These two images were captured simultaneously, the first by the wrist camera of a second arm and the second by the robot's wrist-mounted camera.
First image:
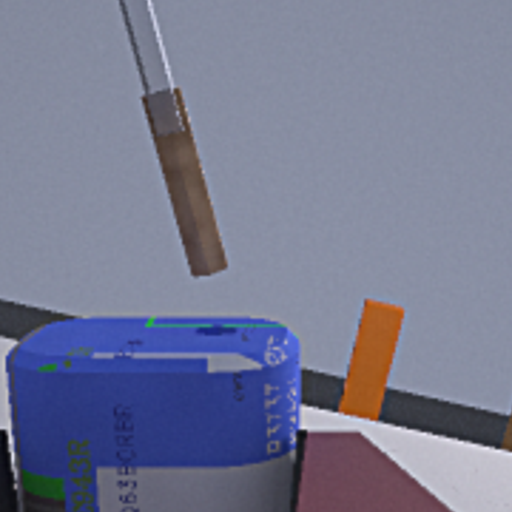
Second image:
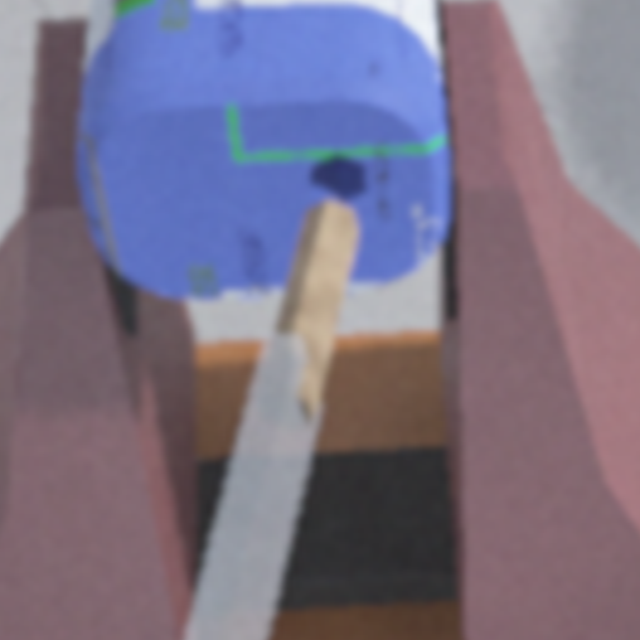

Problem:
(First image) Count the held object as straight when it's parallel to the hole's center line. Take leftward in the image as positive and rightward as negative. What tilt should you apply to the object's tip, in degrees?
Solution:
13°
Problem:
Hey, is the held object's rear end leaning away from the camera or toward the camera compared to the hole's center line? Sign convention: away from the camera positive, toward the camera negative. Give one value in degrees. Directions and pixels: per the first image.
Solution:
-5
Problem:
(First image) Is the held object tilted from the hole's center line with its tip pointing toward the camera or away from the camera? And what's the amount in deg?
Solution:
Away, 5°
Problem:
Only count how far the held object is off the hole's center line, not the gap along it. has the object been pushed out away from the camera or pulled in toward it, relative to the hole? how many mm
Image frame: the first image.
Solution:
pushed out away from the camera, 1.0 mm
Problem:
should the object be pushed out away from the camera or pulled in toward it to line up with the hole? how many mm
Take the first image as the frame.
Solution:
pulled in toward the camera, 1.0 mm
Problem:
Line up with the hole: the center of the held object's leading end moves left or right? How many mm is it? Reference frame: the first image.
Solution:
Right, 0.3 mm
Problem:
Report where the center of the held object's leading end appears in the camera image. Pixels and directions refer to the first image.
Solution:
[210, 270]
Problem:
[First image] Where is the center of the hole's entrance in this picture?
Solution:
[215, 330]
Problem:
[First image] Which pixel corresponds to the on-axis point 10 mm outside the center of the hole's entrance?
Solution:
[211, 215]
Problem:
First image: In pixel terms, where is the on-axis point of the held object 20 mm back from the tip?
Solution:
[144, 33]
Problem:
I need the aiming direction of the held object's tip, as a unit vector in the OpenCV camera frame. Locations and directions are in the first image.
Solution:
[0.22, 0.90, 0.37]
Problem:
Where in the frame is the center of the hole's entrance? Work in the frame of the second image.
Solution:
[338, 179]
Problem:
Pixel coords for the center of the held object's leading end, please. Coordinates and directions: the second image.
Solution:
[333, 219]
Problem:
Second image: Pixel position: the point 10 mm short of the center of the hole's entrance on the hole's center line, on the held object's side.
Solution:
[342, 282]
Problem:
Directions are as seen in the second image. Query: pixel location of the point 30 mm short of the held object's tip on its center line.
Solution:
[233, 615]
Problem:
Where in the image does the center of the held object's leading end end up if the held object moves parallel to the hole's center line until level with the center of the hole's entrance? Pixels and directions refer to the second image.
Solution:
[331, 167]
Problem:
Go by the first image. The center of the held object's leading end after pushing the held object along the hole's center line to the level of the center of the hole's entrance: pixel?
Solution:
[212, 328]
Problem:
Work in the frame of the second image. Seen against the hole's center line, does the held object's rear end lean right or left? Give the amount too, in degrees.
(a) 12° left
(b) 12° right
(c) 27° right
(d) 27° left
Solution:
a
